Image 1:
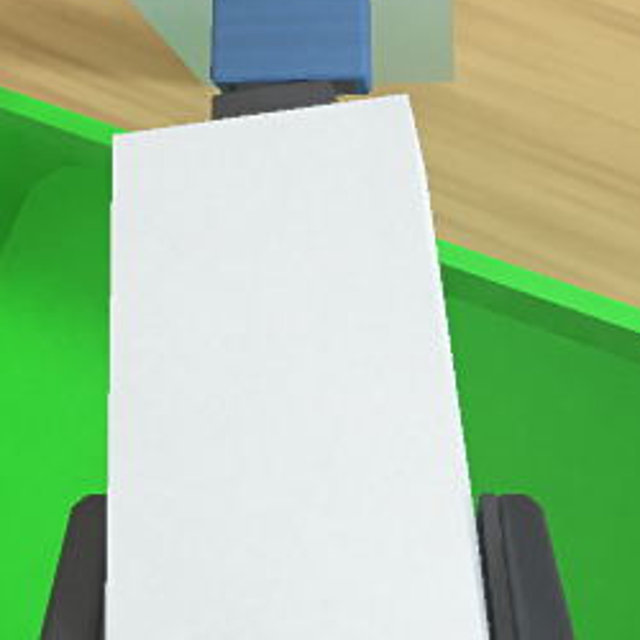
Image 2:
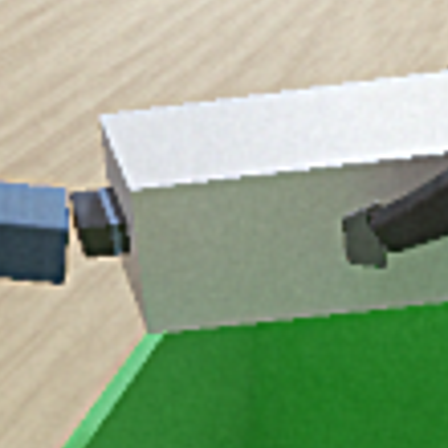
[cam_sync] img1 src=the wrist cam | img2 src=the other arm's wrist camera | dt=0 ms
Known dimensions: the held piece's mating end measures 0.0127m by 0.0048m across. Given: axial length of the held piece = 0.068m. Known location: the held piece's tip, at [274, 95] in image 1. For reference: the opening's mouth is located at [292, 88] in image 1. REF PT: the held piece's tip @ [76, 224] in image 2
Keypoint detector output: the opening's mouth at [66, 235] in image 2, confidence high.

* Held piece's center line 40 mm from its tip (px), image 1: [304, 525]
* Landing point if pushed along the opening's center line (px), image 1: [274, 83]
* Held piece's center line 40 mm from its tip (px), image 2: [361, 191]
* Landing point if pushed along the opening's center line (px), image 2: [67, 224]
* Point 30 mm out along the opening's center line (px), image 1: [291, 393]
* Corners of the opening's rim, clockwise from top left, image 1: [226, 84], [353, 80], [357, 92], [235, 95]

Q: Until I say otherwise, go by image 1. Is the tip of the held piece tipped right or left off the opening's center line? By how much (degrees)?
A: Left, 4°

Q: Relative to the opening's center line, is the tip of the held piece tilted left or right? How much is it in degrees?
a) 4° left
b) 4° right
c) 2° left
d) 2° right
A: a

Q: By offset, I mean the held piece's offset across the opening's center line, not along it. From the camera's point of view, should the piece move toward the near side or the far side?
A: Toward the far side.

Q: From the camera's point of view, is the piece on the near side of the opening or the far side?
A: The near side.

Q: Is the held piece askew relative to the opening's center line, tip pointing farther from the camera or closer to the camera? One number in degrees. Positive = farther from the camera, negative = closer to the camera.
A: +11

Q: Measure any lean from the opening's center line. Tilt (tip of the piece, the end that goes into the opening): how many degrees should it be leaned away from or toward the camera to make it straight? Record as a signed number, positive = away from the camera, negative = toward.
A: -11°

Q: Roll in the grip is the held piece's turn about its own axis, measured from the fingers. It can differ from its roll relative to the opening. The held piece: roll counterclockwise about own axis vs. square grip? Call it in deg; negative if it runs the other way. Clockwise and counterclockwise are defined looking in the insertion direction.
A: +9
